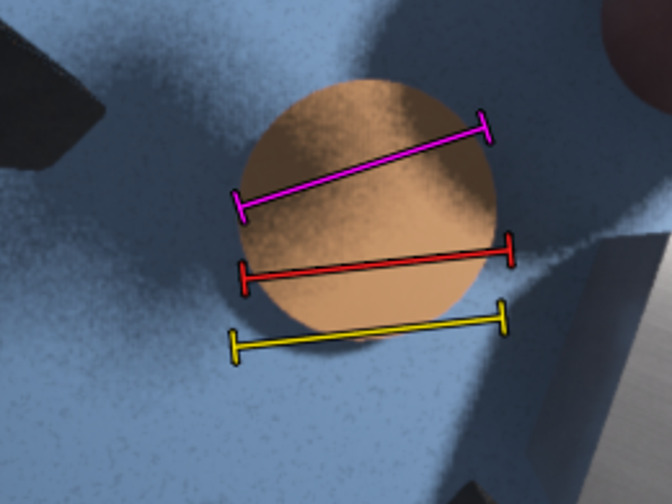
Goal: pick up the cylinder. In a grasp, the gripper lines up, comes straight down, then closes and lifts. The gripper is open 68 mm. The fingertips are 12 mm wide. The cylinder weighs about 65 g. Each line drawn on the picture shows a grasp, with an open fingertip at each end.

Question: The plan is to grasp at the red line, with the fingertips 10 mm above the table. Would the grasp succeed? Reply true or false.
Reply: true
